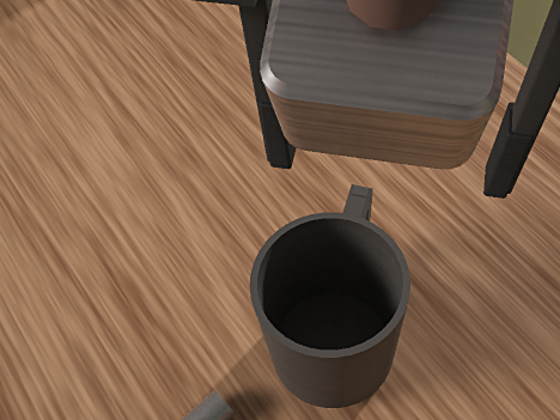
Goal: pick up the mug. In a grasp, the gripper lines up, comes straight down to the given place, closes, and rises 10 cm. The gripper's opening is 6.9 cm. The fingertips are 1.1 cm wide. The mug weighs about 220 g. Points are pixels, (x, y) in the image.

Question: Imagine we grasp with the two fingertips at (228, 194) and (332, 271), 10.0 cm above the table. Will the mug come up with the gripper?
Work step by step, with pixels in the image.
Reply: Way in: clear.
Between the pads: nothing. They close 0.3 cm short of it.
Answer: No
